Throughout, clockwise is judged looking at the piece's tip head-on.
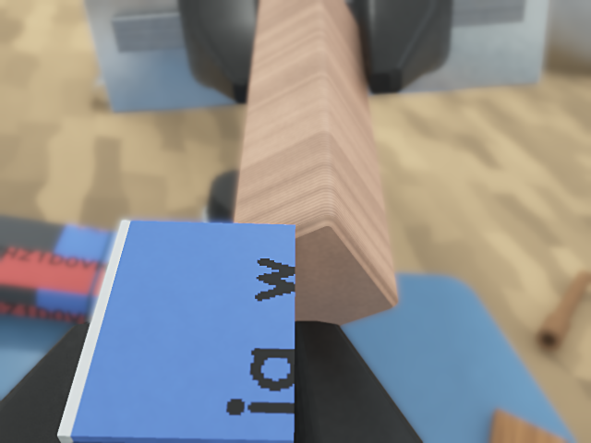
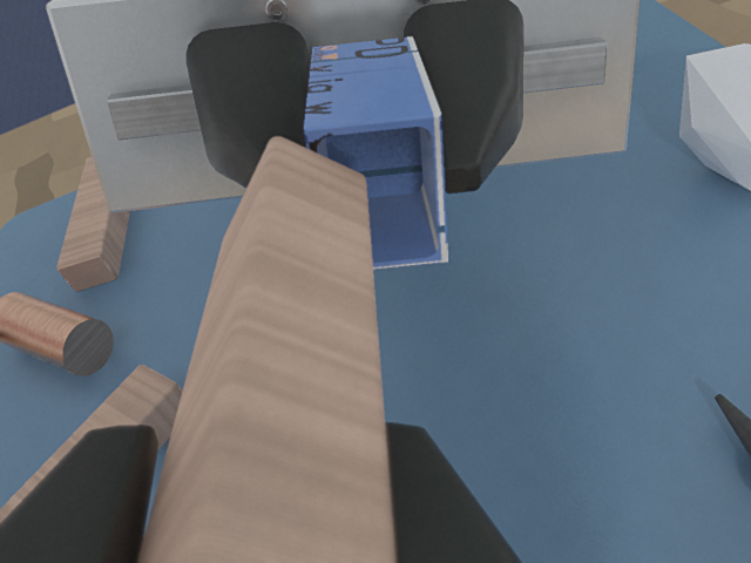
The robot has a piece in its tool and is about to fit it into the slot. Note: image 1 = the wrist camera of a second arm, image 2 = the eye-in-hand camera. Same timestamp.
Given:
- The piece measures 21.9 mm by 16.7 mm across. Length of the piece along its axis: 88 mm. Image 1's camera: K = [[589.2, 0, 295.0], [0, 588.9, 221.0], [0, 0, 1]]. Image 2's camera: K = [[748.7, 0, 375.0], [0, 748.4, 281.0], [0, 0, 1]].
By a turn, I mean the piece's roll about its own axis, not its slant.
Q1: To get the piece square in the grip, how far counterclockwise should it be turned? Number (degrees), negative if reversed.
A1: -26.0
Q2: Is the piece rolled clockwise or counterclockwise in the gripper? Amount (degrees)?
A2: 26.0 degrees counterclockwise
